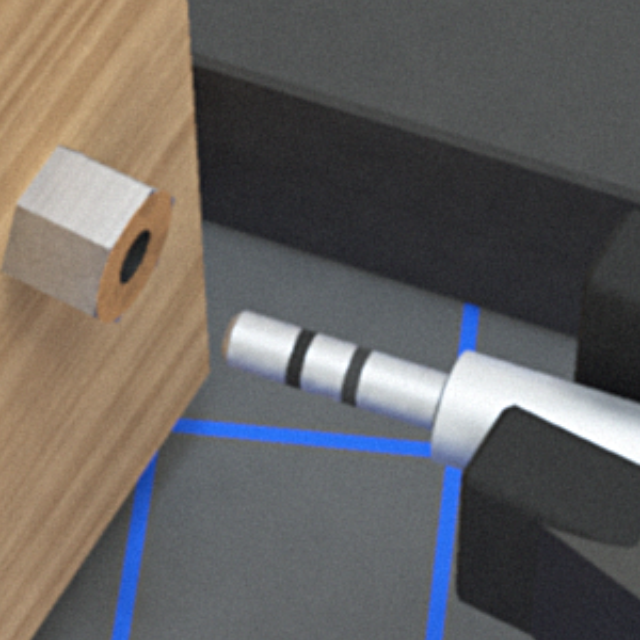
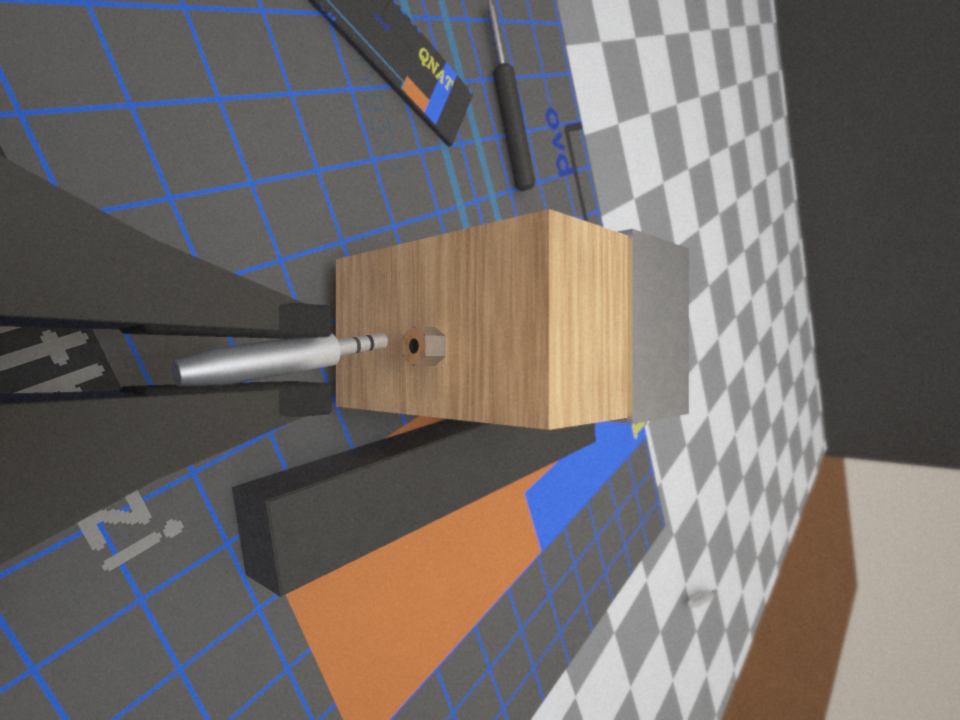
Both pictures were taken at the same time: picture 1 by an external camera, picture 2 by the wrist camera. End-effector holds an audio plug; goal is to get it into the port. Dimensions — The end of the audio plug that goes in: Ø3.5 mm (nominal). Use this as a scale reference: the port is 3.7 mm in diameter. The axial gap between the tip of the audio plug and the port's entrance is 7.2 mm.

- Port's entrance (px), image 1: [134, 256]
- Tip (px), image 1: [229, 336]
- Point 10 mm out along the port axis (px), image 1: [279, 326]
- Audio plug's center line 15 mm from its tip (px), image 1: [465, 410]
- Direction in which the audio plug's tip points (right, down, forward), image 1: [-0.94, -0.30, 0.15]
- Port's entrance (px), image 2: [413, 346]
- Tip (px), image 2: [384, 340]
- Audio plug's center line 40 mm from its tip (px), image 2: [201, 369]
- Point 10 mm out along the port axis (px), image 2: [378, 345]
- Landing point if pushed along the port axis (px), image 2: [409, 341]
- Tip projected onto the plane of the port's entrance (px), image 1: [125, 285]
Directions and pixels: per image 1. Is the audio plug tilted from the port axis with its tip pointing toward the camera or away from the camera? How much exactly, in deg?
Toward, 4°
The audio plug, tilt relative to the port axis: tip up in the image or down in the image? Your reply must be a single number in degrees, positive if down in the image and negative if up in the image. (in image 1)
8
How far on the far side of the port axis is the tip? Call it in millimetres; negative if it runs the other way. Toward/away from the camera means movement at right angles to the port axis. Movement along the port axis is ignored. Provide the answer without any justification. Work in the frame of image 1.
1
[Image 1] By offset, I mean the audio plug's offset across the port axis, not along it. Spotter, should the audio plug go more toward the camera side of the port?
Yes
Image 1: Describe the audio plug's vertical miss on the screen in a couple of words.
Too far down
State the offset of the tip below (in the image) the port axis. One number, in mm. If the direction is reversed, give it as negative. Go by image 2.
-1
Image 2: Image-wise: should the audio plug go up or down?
Down
